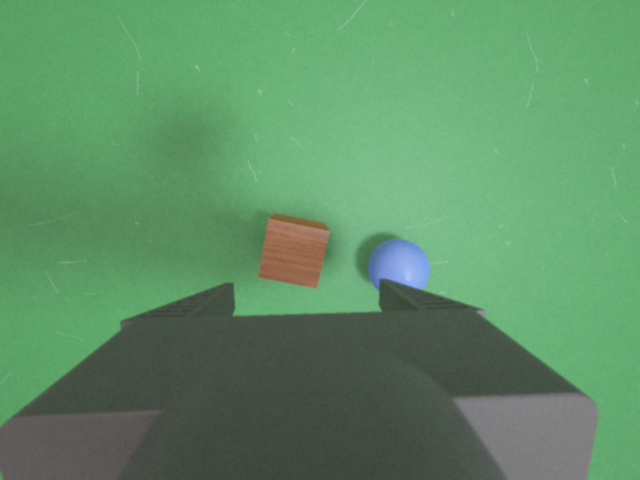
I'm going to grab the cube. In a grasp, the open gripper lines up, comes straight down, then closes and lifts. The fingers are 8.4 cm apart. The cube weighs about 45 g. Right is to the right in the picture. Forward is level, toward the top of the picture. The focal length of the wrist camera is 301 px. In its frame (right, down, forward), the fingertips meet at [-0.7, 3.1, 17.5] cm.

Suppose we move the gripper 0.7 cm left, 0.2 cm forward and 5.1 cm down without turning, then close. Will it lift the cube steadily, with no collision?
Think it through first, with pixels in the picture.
Open fingertips: [240, 267] and [353, 264]
Their height above the table: 2.8 cm
Way in: clear.
The fingers overlap it by 1.4 cm from their tips.
Width at the pads: 4.4 cm
Once gripped, the pads press on it about 5° from head-on.
Weight: about 45 g
Center of mass: [294, 248], 1.4 cm horizontally from the middle of where it's gripped
The pads can hold that.
Answer: Yes.

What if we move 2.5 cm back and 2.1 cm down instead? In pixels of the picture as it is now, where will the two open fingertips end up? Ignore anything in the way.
[243, 320] and [370, 316]

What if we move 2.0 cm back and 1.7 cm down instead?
[242, 315] and [371, 312]
